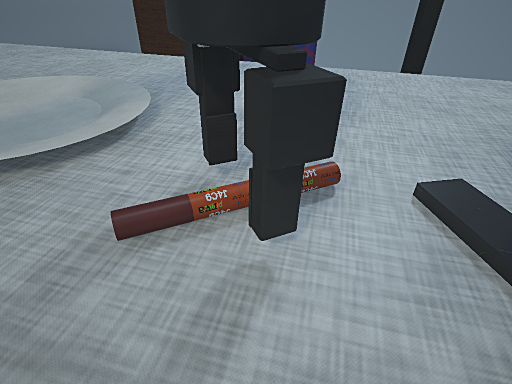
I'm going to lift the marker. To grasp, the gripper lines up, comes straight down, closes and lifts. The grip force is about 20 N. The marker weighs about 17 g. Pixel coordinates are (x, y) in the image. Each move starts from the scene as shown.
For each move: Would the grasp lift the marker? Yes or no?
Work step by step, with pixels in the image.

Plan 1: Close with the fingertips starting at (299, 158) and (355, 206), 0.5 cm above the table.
Way in: clear.
The fingers overlap it by 1.1 cm from their tips.
Width at the pads: 1.5 cm
Once gripped, the pads press on it head-on.
Weight: about 17 g
Center of mass: (238, 195), 6.3 cm horizontally from the middle of where it's gripped
The pads can hold that.
Answer: Yes

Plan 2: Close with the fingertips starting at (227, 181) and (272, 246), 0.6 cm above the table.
Way in: clear.
The fingers overlap it by 1.0 cm from their tips.
Width at the pads: 1.5 cm
Once gripped, the pads press on it head-on.
Weight: about 17 g
Center of mass: (238, 195), 0.0 cm horizontally from the middle of where it's gripped
The pads can hold that.
Answer: Yes
